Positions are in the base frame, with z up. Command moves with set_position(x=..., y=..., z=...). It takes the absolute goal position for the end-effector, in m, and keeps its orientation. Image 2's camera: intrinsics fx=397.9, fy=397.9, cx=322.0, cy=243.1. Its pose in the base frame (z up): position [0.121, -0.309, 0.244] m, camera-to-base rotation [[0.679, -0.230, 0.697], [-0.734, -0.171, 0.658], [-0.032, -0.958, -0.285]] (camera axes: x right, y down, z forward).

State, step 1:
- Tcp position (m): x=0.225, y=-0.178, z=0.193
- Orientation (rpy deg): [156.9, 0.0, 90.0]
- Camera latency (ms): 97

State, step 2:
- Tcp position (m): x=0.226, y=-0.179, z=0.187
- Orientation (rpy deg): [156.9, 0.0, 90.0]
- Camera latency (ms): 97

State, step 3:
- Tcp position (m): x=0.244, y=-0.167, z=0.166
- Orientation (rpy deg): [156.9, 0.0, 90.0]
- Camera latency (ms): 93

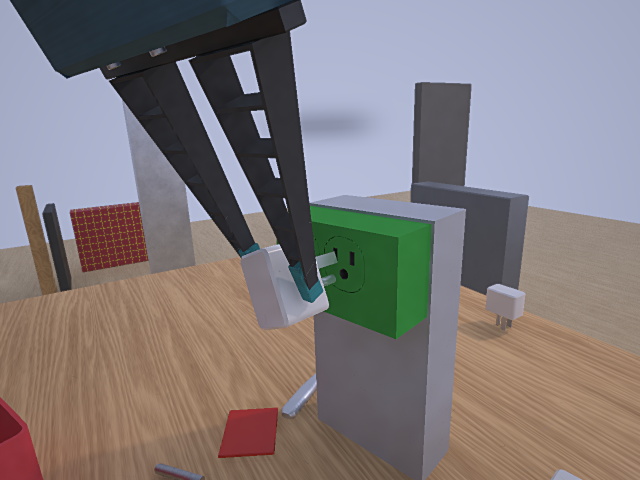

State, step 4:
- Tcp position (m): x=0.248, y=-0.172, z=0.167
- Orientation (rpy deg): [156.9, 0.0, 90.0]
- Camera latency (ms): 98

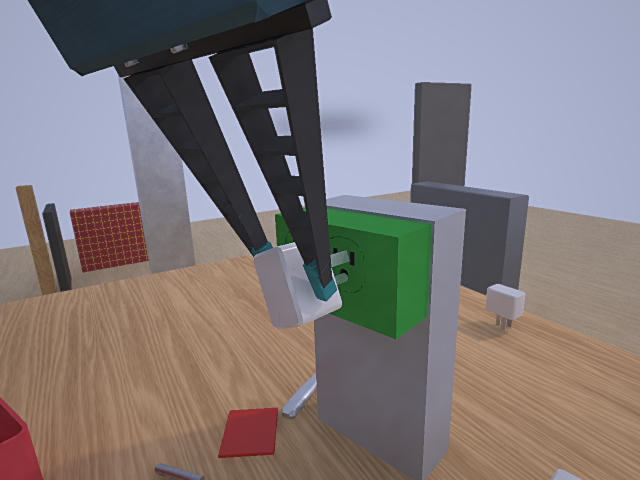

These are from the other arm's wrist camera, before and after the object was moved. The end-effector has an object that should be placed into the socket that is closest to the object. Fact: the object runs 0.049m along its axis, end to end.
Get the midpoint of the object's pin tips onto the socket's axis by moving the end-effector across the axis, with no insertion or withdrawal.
set_position(x=0.248, y=-0.165, z=0.164)

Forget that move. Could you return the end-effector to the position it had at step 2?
set_position(x=0.226, y=-0.179, z=0.187)

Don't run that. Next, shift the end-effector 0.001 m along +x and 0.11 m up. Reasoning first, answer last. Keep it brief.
Now at x=0.248, y=-0.172, z=0.167
Move by x=0.001, y=0.000, z=0.110
x: 0.248 + 0.001 = 0.249
y: -0.172 + 0.000 = -0.172
z: 0.167 + 0.110 = 0.277
Answer: set_position(x=0.249, y=-0.172, z=0.277)
